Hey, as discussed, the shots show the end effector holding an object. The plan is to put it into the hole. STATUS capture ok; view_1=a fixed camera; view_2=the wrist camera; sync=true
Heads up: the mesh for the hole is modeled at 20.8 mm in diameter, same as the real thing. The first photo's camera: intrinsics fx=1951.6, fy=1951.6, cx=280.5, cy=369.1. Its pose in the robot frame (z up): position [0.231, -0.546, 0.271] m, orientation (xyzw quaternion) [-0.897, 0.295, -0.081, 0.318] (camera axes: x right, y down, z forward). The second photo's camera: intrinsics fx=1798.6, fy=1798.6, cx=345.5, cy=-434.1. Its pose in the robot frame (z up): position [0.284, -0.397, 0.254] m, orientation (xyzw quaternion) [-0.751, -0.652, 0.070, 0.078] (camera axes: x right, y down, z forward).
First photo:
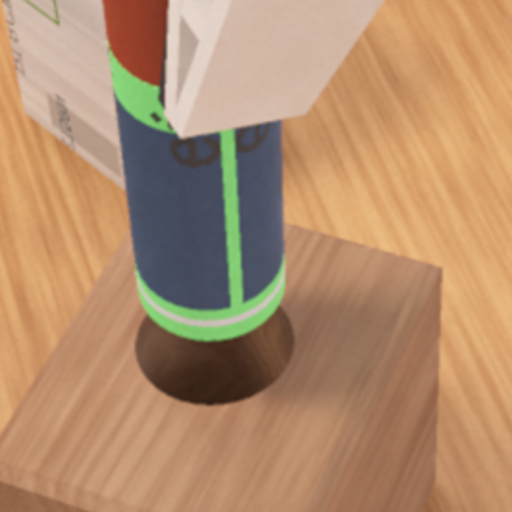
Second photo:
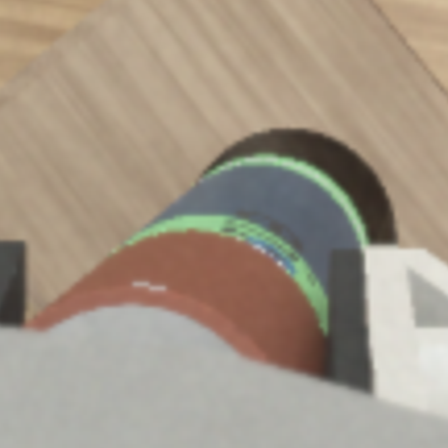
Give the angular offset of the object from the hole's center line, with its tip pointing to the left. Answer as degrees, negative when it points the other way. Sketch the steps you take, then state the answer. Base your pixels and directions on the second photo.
Tip at (265, 264)
30 mm back along its center line: (218, 335)
If it were straight, that would be at (245, 336)
The difference has a component of 27.1 px to the left
At about 14.06 px/mm, that's 27.1 / 14.06 = 1.9 mm
Its tail end leans asin(1.9 / 30) = 4° that way, so its tip points to the right
Answer: -4
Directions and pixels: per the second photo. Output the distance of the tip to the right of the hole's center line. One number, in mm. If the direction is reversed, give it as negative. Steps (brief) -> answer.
Tip at (265, 264), hole at (288, 241)
Gap along the axis ≈ 13.5 mm
Pushed straight in, it lands at (272, 240)
Its miss has a component of 16.0 px to the left
Scale that way ≈ 10.56 px/mm
Offset = 16.0 / 10.56 = 1.5 mm
Answer: -1.5
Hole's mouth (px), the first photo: (214, 342)
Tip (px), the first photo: (211, 282)
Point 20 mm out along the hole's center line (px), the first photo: (203, 238)
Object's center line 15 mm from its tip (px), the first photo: (205, 204)
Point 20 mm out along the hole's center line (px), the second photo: (280, 279)
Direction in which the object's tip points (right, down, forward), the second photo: [0.07, 0.21, 0.98]
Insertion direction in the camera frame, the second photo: [0.00, 0.21, 0.98]
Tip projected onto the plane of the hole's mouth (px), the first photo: (218, 350)
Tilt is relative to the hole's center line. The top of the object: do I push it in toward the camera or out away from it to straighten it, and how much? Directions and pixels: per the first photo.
Out away from the camera, 3 degrees
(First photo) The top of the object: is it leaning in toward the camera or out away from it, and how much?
In toward the camera, 3 degrees
